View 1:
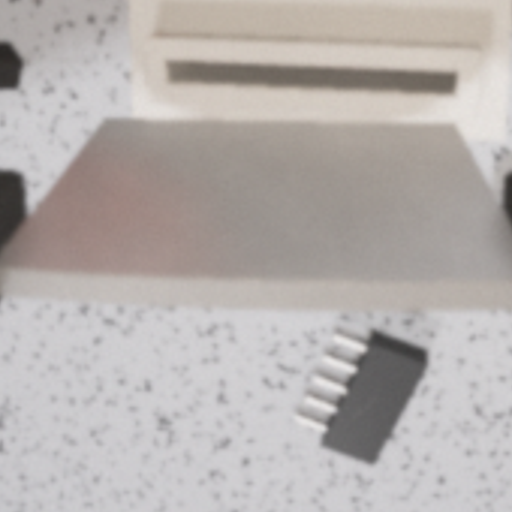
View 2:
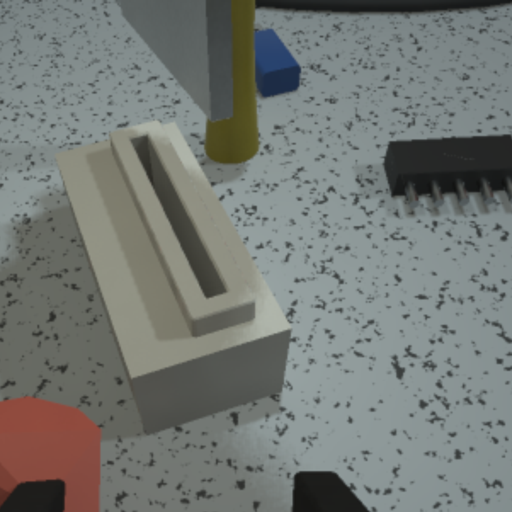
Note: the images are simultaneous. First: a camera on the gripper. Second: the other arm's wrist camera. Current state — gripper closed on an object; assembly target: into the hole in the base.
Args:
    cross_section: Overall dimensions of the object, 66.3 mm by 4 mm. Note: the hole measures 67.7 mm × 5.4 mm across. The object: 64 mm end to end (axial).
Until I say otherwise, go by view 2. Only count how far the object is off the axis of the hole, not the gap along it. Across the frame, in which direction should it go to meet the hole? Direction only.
left
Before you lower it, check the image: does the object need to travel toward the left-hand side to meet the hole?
Yes
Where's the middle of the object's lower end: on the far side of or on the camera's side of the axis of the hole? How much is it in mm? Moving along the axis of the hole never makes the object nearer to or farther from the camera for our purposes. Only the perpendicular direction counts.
0 mm
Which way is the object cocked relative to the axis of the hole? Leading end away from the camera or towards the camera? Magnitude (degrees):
8° towards
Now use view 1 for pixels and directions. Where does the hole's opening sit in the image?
[308, 77]
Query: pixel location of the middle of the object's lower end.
[279, 130]
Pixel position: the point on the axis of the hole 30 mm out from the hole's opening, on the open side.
[285, 110]
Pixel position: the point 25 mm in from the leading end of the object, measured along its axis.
[274, 178]
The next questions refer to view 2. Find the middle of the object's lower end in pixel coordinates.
[167, 57]
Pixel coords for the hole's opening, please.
[172, 205]
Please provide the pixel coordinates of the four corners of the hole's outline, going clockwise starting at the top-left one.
[129, 137], [146, 132], [227, 290], [205, 297]
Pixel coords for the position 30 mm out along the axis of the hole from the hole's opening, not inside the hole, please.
[161, 92]
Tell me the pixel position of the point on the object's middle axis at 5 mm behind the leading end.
[165, 29]
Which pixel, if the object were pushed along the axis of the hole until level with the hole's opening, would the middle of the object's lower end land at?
[180, 203]
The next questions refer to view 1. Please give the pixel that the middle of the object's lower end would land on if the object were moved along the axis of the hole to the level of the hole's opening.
[307, 86]
